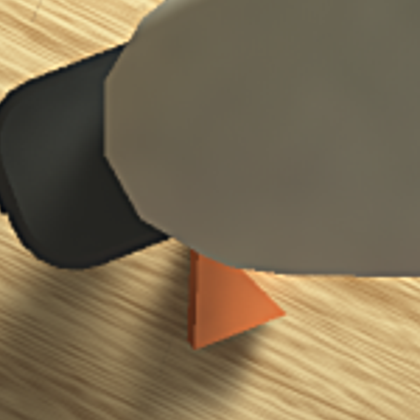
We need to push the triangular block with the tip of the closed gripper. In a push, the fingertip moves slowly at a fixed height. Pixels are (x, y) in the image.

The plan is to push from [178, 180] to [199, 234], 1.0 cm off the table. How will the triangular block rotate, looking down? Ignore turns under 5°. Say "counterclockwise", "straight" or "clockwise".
straight
